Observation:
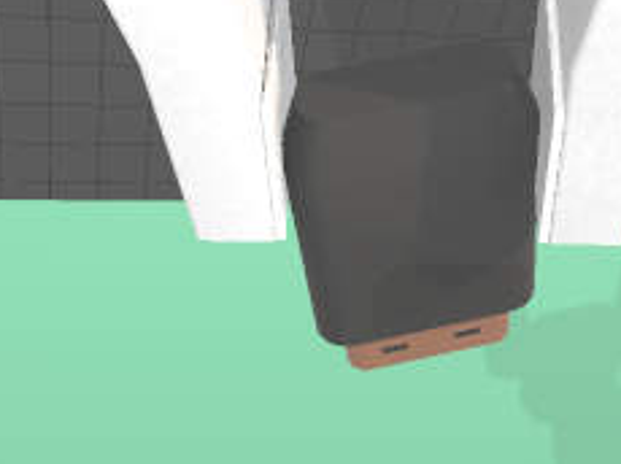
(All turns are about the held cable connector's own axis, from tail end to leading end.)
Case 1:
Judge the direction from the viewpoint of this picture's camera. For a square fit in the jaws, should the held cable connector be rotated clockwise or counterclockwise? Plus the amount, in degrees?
Clockwise, 13°
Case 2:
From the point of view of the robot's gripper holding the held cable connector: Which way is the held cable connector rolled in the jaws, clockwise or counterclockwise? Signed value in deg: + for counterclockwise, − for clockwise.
13
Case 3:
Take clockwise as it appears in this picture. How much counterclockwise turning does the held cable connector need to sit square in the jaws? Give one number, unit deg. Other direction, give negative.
-13
